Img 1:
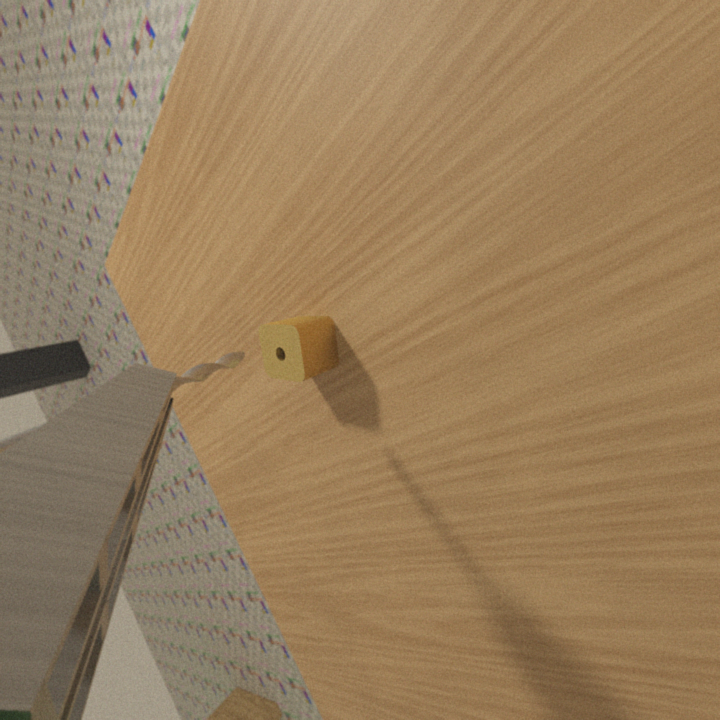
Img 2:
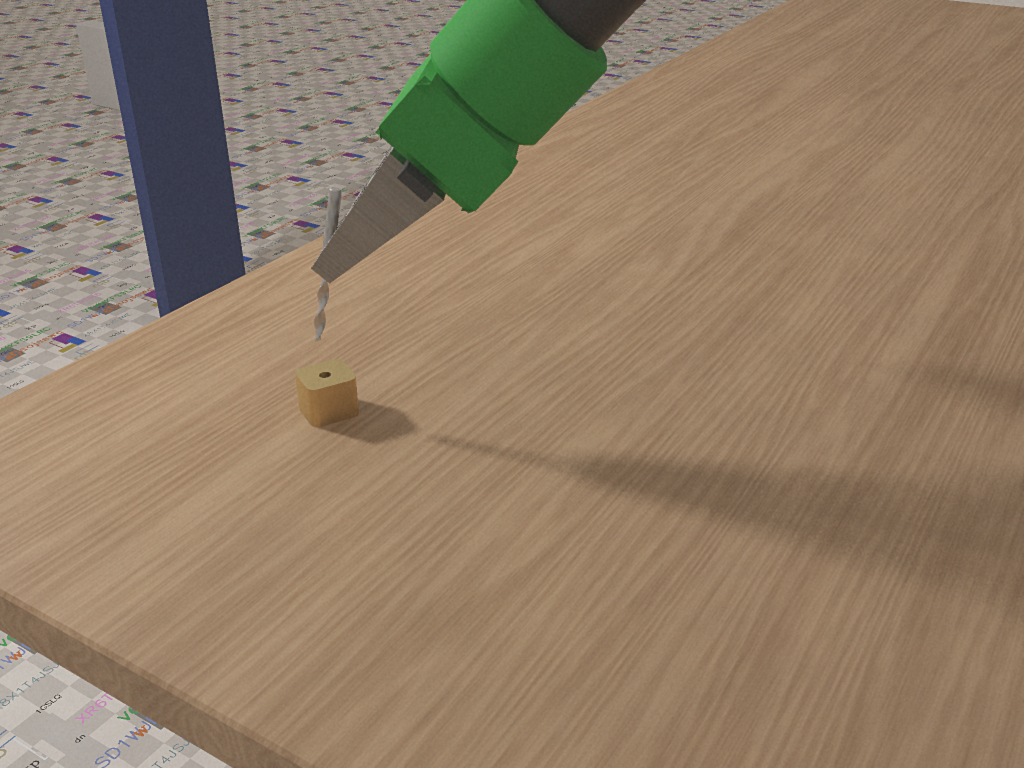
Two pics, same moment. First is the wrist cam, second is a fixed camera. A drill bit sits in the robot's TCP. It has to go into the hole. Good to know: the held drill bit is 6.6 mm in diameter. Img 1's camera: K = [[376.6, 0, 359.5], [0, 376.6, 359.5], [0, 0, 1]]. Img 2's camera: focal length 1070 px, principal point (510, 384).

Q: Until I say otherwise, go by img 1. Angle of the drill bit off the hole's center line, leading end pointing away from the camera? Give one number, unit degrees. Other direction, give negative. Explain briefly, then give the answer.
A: If it were straight, the drill bit would be seen about 57° from end-on
It's seen about 46° from end-on
Its tail end leans 57 - 46 = 11° nearer to the camera, so its leading end points further from the camera
Final answer: 11
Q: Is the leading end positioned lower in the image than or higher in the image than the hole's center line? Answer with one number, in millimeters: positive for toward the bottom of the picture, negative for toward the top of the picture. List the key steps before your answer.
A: Leading end at (241, 356), hole at (280, 354)
Gap along the axis ≈ 20.9 mm
Pushed straight in, it lands at (278, 345)
Its miss has a component of 8.6 px toward the top of the picture
Scale that way ≈ 2.1 px/mm
Offset = 8.6 / 2.1 = 4.1 mm
Final answer: -4.1
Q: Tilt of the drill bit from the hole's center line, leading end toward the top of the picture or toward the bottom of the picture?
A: Up
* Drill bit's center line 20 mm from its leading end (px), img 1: (205, 371)
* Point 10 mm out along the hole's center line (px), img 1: (263, 359)
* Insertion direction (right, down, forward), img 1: [0.61, -0.26, 0.75]
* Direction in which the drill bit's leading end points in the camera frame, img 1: [0.43, -0.29, 0.86]
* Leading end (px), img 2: (317, 339)
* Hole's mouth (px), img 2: (325, 374)
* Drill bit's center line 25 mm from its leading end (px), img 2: (322, 298)
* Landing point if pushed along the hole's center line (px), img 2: (321, 372)
